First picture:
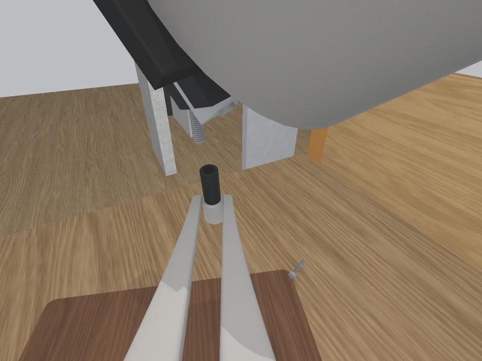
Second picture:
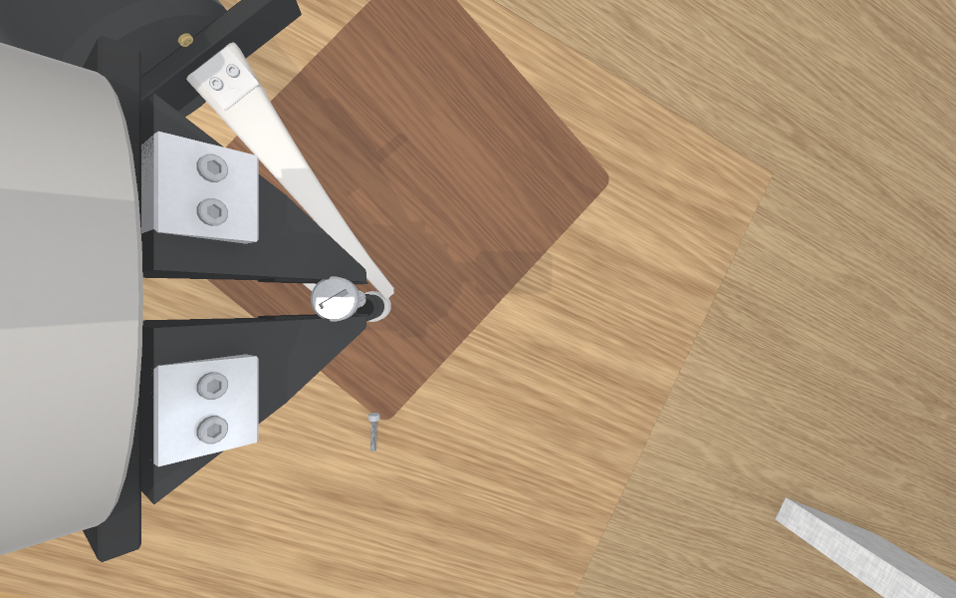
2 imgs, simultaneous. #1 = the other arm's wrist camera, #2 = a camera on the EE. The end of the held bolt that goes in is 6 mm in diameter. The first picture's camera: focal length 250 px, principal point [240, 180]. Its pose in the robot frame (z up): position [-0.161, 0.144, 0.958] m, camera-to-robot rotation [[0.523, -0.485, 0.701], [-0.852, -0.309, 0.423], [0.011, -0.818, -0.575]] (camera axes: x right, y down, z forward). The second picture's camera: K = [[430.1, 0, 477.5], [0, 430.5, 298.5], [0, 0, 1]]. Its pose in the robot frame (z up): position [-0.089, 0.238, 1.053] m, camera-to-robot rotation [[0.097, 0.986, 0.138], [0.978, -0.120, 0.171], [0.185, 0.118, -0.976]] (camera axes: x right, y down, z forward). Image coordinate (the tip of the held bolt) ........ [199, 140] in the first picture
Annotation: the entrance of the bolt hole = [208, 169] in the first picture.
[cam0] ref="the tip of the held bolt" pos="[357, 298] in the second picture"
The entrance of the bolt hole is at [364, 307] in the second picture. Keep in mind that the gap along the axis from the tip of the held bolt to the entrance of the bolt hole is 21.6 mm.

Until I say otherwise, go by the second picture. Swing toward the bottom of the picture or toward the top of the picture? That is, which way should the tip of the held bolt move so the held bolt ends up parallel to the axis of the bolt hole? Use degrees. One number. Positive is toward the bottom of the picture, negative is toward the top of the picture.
0
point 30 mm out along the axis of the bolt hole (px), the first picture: [202, 123]
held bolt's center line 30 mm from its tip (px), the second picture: [340, 298]
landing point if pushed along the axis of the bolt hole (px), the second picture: [366, 298]
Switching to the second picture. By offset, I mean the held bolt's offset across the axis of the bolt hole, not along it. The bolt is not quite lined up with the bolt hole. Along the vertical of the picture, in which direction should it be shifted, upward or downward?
Downward
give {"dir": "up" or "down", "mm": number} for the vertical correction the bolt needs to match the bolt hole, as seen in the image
{"dir": "down", "mm": 3}
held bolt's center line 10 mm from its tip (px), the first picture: [196, 122]
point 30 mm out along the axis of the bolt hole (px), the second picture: [351, 309]
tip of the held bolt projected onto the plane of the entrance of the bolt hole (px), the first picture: [203, 172]
